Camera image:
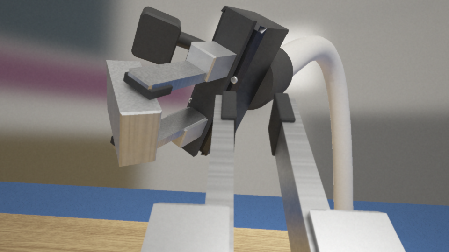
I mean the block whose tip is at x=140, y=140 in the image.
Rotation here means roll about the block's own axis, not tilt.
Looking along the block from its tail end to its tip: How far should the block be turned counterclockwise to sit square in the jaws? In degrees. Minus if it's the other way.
9

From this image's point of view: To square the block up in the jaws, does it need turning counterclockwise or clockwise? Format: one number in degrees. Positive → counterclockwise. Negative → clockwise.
-9
